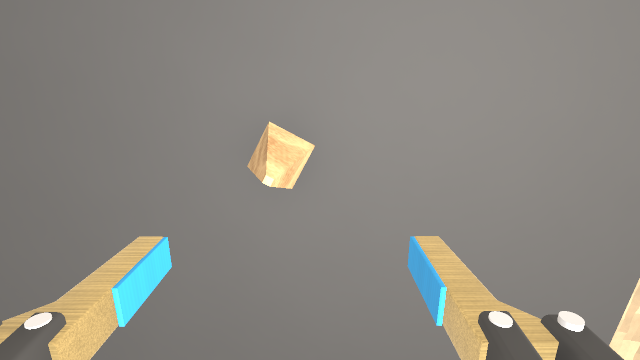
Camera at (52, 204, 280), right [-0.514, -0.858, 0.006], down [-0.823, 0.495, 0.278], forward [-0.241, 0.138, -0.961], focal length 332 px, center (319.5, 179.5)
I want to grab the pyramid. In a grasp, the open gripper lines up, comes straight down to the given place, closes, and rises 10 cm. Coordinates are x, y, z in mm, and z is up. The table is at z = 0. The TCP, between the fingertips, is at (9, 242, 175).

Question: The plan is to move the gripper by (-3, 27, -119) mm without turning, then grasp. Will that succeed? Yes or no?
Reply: No

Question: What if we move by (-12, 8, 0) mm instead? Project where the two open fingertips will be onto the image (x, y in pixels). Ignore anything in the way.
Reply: (172, 287) and (402, 286)

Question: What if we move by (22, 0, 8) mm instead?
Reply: (115, 210) and (382, 210)

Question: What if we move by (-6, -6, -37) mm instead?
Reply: (223, 216) and (404, 215)

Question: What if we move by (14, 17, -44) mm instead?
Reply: (162, 201) and (338, 201)
